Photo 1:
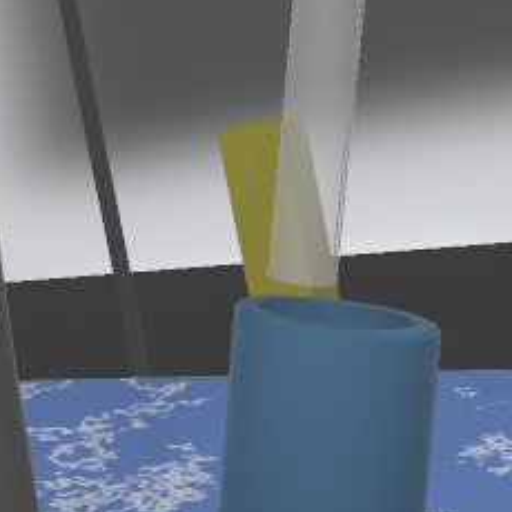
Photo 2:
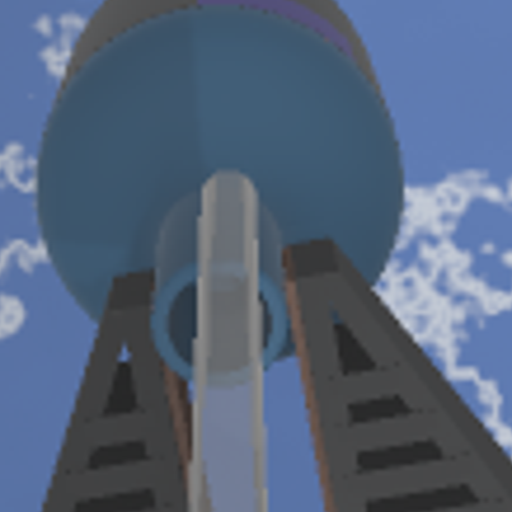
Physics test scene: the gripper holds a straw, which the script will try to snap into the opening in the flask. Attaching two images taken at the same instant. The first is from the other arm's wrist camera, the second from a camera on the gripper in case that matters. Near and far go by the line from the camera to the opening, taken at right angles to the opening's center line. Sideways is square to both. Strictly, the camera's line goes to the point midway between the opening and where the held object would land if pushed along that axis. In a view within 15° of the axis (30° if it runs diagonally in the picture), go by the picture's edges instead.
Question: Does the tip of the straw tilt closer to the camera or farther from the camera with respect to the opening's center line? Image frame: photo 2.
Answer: closer
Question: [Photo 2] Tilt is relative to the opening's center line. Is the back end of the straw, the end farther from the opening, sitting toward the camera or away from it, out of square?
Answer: Away from it
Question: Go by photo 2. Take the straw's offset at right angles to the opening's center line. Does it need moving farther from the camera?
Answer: Yes.
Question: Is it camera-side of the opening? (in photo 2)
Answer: Yes.
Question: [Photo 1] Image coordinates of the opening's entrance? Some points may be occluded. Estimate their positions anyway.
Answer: (334, 312)
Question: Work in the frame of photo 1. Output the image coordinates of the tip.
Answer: (301, 279)
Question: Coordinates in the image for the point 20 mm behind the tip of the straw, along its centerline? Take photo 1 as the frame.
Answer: (323, 51)
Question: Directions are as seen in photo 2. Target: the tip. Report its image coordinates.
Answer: (228, 196)
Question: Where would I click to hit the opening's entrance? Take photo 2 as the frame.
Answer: (219, 324)
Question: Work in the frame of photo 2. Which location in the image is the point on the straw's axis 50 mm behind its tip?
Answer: (228, 386)
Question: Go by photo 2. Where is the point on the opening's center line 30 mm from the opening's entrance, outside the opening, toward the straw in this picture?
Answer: (219, 423)
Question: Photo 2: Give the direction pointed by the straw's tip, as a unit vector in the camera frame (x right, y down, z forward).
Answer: [0.00, -0.34, 0.94]
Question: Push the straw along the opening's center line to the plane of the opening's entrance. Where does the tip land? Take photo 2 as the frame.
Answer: (228, 195)
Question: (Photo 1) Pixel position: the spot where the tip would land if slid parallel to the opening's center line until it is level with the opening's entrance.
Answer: (301, 283)
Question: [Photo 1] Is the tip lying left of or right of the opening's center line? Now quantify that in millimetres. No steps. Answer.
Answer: left, 2.6 mm
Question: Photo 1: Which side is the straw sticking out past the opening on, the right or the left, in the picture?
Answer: left
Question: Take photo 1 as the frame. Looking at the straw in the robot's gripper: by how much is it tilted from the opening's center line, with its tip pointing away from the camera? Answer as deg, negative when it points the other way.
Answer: 4
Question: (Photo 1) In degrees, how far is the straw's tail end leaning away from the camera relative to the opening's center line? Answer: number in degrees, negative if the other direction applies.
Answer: -4
